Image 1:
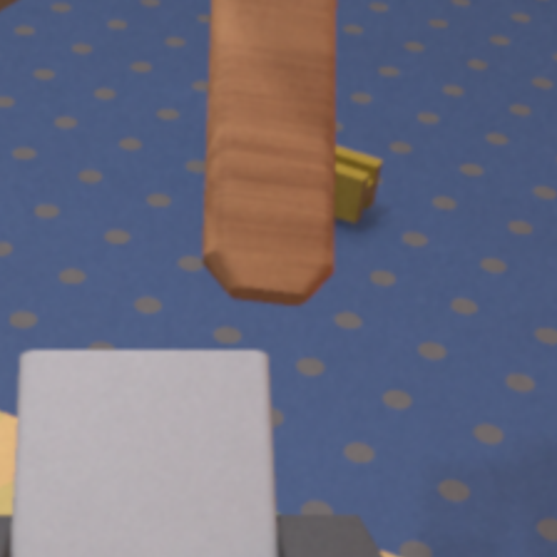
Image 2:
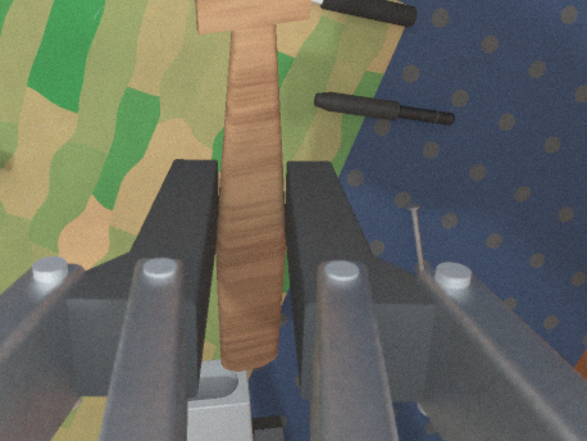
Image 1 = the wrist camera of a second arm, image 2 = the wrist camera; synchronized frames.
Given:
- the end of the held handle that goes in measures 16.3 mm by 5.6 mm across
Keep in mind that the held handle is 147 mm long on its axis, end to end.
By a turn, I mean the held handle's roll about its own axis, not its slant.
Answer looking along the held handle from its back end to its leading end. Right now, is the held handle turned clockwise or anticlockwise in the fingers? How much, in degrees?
anticlockwise, 15.6°
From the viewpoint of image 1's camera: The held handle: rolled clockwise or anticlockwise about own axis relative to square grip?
clockwise
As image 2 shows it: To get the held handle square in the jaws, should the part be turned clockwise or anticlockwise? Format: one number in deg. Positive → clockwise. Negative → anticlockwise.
15.6
